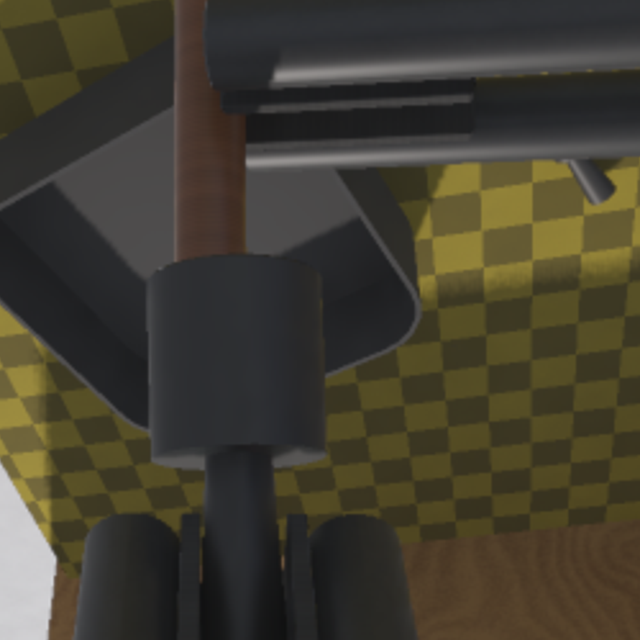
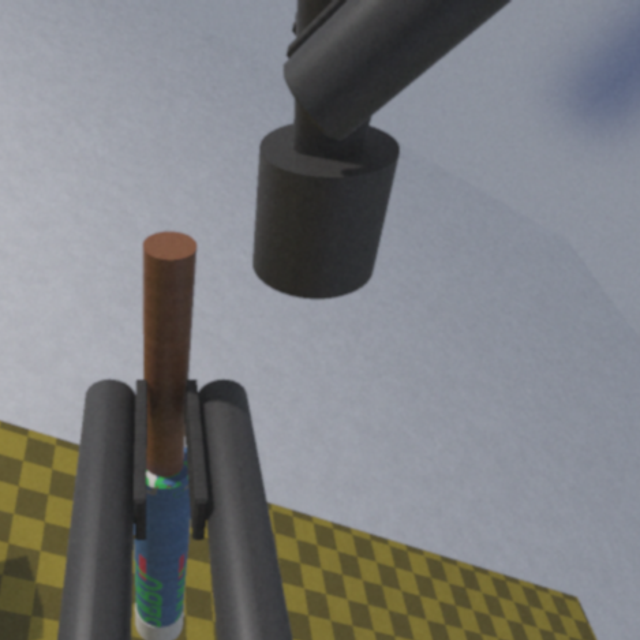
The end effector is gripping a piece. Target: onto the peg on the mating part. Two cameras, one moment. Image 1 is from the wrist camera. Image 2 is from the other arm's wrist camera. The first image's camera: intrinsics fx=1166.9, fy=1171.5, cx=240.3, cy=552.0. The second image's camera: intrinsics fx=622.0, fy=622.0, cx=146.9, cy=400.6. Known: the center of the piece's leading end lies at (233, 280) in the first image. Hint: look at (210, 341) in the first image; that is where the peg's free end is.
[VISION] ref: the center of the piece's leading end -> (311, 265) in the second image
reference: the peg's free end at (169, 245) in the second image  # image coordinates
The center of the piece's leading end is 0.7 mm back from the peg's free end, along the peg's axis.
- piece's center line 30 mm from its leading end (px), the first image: (242, 578)
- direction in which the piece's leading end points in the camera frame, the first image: [-0.03, -1.00, 0.06]
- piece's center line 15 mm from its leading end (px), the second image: (325, 168)
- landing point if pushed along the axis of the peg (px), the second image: (310, 269)
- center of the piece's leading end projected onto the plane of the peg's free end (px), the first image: (233, 273)

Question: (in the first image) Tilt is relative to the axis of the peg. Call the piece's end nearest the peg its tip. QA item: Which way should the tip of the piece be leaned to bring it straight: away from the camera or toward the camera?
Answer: The tip should be leaned 4° away from the camera.

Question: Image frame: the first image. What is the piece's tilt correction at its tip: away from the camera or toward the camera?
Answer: The tip needs 4° away from the camera.

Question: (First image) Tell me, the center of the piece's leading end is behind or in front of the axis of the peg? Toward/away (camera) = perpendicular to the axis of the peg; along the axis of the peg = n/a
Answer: in front

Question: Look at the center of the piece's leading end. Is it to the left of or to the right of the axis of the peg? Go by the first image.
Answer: right

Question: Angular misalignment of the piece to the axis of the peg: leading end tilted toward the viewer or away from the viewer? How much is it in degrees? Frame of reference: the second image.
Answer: away, 1°

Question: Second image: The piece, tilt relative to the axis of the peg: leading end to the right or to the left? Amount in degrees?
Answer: right, 4°

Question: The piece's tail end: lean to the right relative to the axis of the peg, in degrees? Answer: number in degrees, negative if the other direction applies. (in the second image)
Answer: -4
